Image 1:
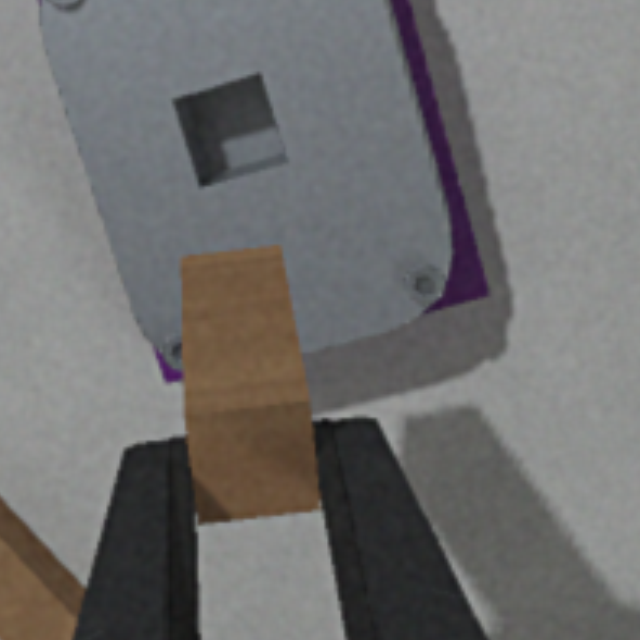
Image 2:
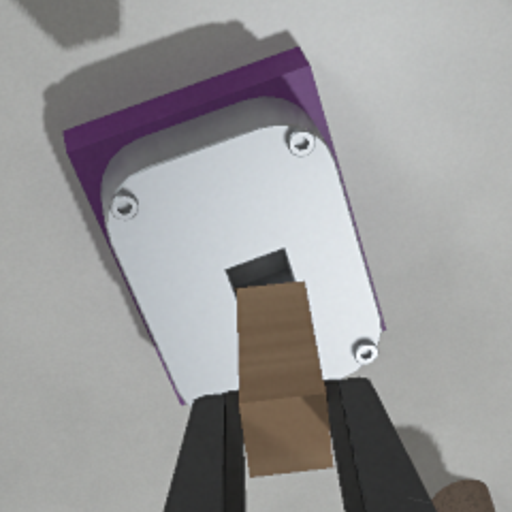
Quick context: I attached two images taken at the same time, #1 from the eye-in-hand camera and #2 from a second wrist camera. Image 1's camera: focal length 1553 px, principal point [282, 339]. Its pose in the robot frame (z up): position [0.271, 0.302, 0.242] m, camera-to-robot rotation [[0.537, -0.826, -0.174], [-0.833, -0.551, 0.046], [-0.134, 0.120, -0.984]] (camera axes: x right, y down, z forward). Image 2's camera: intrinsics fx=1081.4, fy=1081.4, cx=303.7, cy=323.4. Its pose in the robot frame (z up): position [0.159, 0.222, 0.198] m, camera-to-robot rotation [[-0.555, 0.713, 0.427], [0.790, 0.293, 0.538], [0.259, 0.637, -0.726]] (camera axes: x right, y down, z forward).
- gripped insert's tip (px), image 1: [236, 297]
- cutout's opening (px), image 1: [229, 131]
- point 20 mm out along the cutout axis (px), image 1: [210, 152]
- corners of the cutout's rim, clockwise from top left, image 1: [172, 100], [260, 73], [287, 162], [200, 188]
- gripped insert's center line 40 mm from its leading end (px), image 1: [252, 457]
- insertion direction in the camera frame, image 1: [0.09, -0.26, 0.96]
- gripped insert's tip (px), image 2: [274, 316]
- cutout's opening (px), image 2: [263, 283]
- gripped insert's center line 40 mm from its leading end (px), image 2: [286, 431]
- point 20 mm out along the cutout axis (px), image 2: [283, 335]
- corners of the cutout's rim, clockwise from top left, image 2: [225, 269], [284, 248], [300, 297], [244, 318]
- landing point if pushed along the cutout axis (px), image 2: [238, 222]
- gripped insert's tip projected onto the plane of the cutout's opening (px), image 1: [266, 237]
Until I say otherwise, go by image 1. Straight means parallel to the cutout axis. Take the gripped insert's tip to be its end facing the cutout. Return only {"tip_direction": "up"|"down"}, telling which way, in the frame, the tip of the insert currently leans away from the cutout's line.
{"tip_direction": "up"}
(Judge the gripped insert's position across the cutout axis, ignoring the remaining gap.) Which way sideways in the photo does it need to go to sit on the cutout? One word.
left
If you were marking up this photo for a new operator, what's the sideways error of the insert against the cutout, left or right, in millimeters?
Right, 5.1 mm
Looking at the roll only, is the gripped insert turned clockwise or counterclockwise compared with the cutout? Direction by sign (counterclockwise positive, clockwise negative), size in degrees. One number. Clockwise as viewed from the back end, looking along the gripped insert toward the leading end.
-12
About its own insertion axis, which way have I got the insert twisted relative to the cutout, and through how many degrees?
Clockwise, through 12 degrees.
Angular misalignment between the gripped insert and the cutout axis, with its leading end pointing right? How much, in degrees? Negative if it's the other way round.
-9
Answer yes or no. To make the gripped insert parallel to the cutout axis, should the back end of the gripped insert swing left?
yes
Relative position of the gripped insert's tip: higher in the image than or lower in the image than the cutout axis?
lower
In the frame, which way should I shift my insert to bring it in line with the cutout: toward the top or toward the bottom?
top
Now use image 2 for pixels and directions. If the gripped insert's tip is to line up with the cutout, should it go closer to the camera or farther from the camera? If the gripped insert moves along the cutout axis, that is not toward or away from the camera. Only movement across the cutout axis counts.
farther
